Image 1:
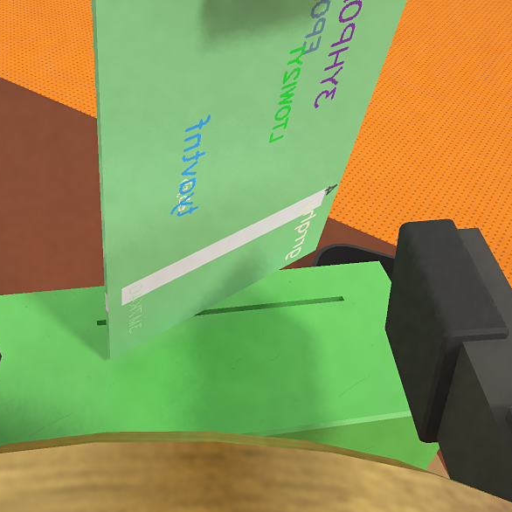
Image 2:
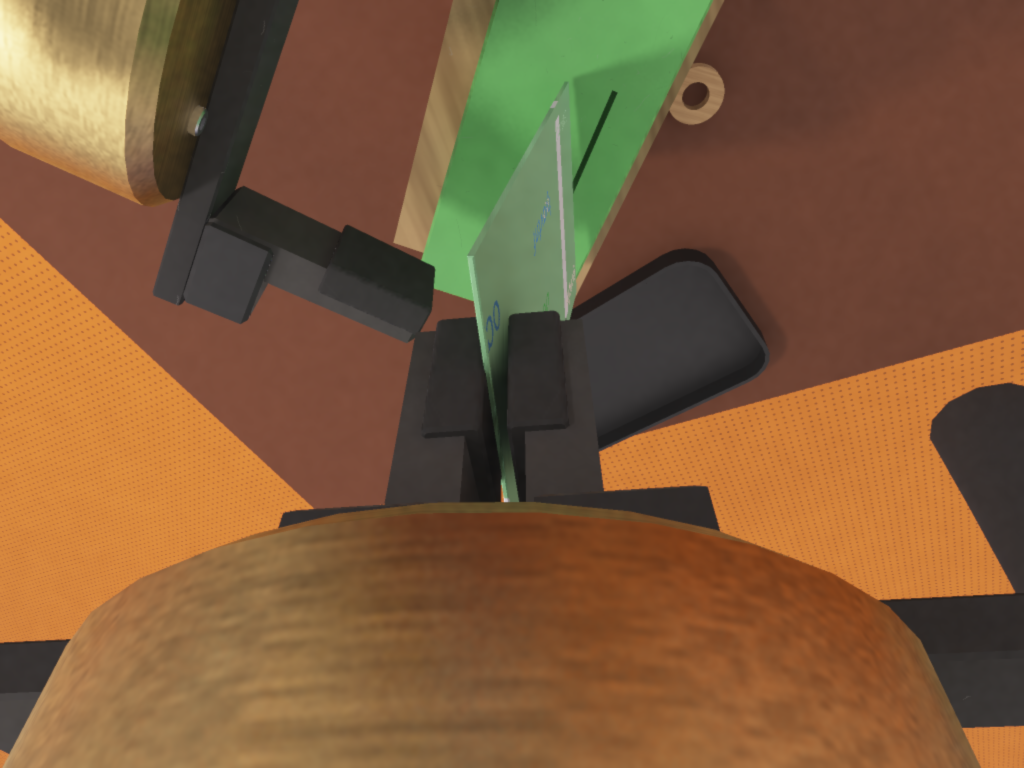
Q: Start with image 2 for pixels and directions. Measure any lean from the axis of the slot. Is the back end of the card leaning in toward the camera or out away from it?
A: toward
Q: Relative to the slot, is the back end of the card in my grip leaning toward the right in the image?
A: No
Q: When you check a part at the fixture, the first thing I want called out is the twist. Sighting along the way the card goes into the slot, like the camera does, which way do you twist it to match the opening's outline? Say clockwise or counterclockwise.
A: clockwise
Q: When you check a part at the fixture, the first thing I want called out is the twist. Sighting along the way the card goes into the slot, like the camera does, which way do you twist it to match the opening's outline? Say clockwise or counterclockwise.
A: clockwise
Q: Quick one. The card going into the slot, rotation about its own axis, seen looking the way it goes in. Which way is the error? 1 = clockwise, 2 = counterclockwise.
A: 2
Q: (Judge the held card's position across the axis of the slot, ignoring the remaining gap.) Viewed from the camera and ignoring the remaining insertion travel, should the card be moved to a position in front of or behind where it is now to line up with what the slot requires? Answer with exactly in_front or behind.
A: behind
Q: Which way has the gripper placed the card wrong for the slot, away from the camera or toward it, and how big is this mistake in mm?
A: Toward the camera, 1.3 mm.
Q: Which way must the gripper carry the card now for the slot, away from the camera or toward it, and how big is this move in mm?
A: Away from the camera, 1.3 mm.
